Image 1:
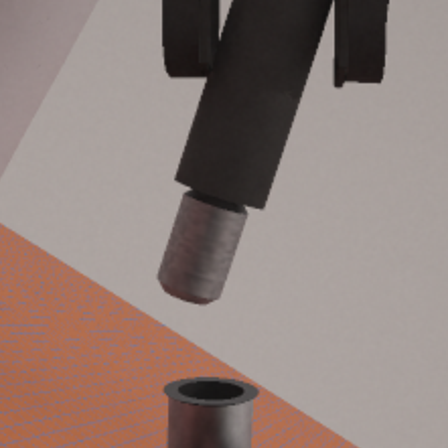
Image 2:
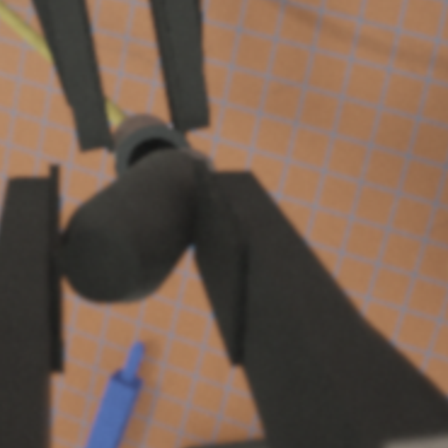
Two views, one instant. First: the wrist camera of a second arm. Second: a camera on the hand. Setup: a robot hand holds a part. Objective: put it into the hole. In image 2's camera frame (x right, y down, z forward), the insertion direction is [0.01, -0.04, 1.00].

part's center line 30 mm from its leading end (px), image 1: (258, 74)
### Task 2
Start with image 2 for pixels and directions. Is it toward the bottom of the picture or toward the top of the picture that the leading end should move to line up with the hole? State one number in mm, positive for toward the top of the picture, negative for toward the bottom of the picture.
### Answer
0
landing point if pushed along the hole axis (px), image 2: (179, 163)
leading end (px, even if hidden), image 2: (189, 176)
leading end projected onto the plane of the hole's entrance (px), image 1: (183, 389)
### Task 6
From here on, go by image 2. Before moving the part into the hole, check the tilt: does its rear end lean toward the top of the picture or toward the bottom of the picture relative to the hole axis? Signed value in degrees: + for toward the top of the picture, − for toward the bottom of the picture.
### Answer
-1
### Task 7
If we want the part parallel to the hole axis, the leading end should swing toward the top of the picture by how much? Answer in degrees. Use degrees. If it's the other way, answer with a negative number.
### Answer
-1
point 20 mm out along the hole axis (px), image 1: (215, 240)
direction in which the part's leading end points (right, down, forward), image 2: [0.30, -0.05, 0.95]
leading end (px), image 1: (185, 296)
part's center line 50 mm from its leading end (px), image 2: (101, 264)
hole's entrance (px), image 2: (155, 165)
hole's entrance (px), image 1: (211, 390)
